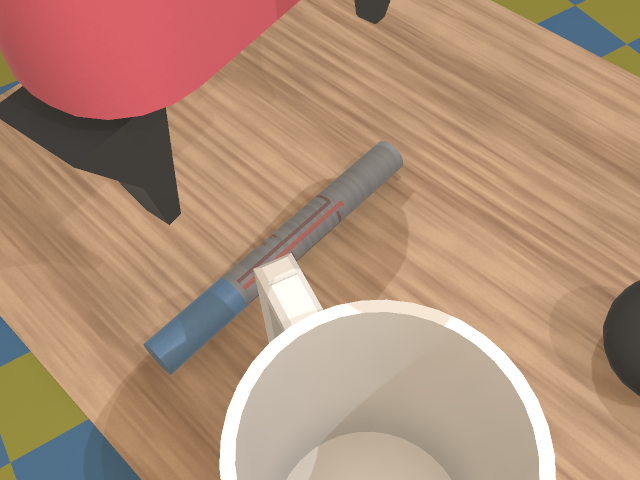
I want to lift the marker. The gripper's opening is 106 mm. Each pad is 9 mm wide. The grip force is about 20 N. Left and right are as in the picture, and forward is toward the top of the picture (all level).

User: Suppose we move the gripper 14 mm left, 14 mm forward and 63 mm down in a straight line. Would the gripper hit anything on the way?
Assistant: No
